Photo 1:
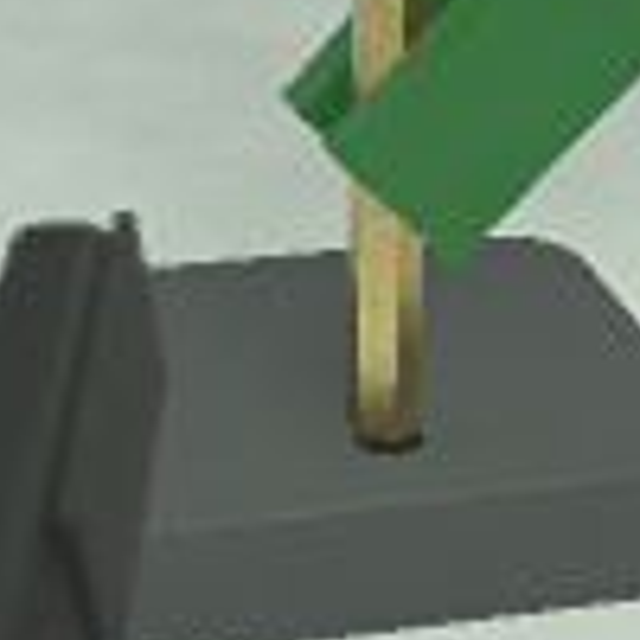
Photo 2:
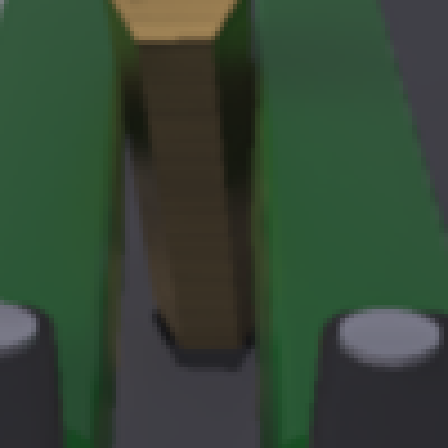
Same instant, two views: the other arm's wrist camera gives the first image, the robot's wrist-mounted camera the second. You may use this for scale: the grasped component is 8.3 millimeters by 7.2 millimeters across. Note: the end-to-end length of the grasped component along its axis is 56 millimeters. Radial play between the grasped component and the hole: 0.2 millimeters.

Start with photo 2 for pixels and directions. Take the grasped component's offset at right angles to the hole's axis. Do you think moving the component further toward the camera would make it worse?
No
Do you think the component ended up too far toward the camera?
No
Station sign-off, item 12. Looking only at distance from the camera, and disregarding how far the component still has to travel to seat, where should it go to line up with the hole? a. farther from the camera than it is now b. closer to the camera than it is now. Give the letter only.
b
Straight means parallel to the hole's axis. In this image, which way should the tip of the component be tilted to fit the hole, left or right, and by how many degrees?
Left, 3 degrees
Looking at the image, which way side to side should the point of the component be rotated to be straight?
Left
